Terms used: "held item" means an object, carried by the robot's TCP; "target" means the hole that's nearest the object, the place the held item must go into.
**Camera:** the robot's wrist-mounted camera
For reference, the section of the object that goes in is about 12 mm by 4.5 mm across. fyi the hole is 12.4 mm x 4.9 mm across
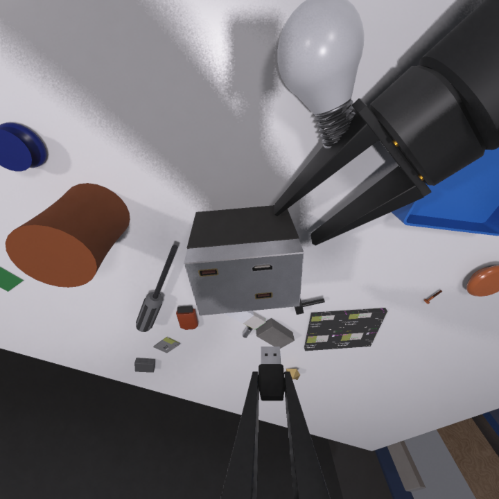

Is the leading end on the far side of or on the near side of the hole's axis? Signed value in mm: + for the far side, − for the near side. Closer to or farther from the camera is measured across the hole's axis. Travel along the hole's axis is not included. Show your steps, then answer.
Leading end at [270, 348], hole at [263, 295]
Gap along the axis ≈ 47.2 mm
Pushed straight in, it lands at [262, 293]
Its miss has a component of 2.5 px to the near side
Scale that way ≈ 0.86 px/mm
Offset = 2.5 / 0.86 = 2.9 mm
Answer: -2.9
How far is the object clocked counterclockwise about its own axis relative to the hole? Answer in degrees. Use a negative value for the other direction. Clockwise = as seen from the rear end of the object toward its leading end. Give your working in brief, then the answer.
Across its leading end, its midline runs from [261, 348] to [279, 348]
Matched to the hole, that would run from [261, 348] to [279, 348]
So it's rolled about 0°
Answer: 0
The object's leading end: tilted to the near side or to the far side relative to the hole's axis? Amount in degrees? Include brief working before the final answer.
If it were straight, the object would be seen about 59° from end-on
It's seen about 60° from end-on
Its rear end leans 60 - 59 = 1° to the far side, so its leading end points to the near side
Answer: Near side, 1 deg
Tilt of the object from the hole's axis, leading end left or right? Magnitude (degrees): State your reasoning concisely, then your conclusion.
Leading end at [270, 348]
20 mm back along its center line: [271, 380]
If it were straight, that would be at [274, 380]
The difference has a component of 3.5 px left
At about 1.74 px/mm, that's 3.5 / 1.74 = 2.0 mm
Its rear end leans asin(2.0 / 20) = 6° that way, so its leading end points right
Answer: Right, 6 deg
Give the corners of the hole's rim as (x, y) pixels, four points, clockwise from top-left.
[255, 294], [271, 292], [271, 297], [256, 298]
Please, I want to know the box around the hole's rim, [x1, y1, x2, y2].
[255, 292, 271, 298]
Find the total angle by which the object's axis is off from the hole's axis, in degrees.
6 deg
